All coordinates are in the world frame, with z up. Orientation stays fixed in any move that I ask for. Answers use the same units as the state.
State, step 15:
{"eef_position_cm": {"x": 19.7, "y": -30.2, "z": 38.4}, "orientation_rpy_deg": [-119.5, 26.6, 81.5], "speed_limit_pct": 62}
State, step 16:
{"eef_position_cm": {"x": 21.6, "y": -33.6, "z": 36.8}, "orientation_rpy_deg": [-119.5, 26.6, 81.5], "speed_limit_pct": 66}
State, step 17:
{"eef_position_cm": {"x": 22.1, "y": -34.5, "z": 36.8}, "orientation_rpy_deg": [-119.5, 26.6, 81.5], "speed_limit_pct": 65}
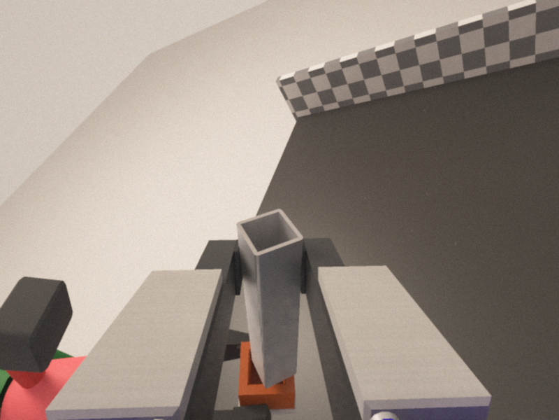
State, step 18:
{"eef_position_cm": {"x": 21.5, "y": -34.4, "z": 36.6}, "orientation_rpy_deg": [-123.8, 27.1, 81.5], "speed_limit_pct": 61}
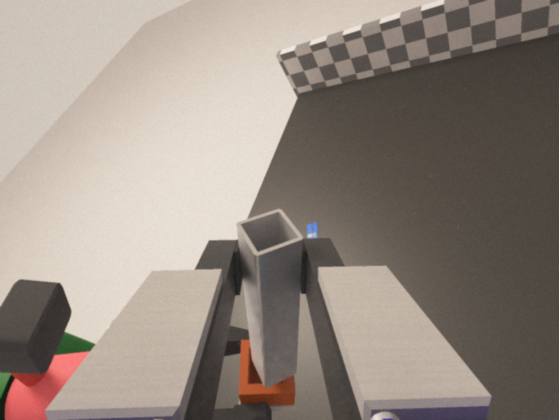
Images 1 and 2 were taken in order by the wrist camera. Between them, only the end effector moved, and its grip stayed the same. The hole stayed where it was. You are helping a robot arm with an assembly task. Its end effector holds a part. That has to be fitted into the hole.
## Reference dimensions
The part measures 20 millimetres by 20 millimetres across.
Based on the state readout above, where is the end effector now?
{"x": 21.5, "y": -34.4, "z": 36.6}
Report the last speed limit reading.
61%
